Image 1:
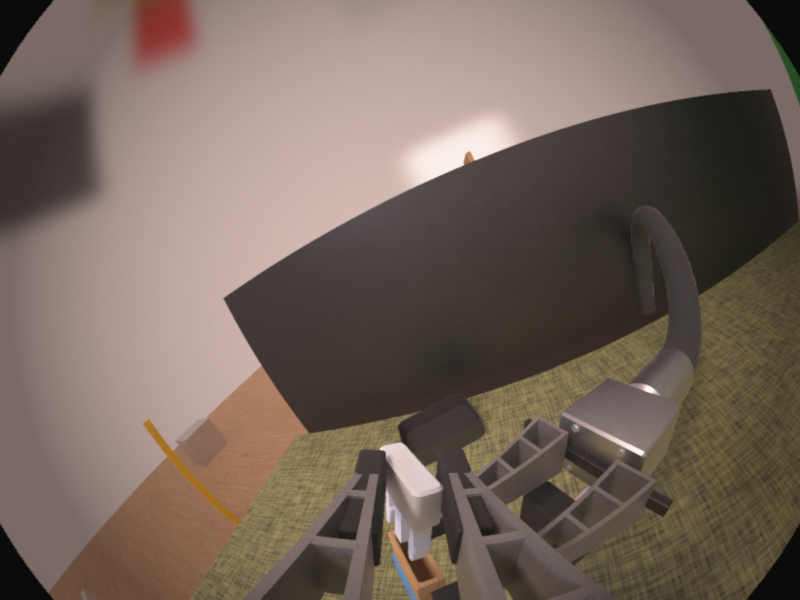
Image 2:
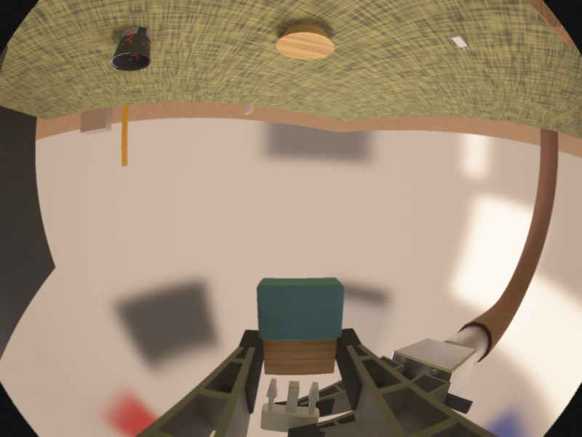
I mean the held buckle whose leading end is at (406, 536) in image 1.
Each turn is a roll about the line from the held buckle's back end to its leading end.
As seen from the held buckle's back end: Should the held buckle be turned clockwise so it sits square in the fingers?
yes
